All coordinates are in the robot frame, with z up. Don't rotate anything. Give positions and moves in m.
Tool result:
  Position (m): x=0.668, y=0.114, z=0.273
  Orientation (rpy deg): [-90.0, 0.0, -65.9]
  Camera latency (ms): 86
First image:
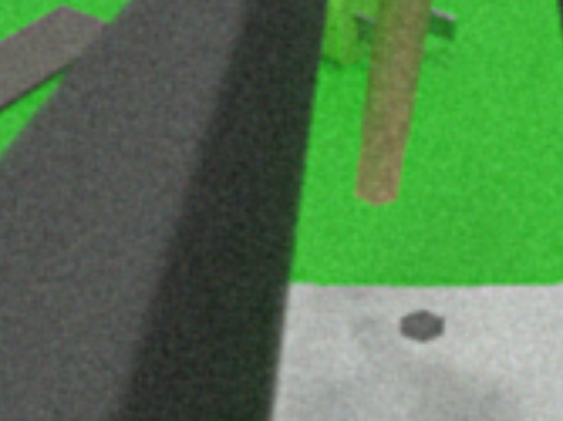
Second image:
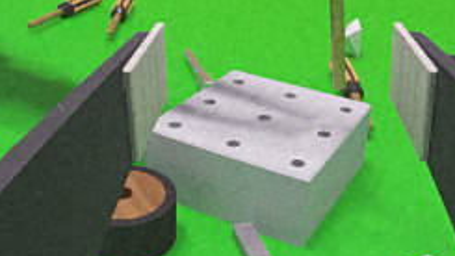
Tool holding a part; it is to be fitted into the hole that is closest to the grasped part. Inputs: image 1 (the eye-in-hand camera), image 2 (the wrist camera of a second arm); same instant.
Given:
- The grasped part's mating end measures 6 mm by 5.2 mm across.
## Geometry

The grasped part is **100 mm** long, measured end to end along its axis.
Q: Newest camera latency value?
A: 86 ms

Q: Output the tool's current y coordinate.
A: 0.114 m

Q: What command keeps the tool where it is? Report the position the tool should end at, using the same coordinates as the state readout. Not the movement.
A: x=0.668, y=0.114, z=0.273
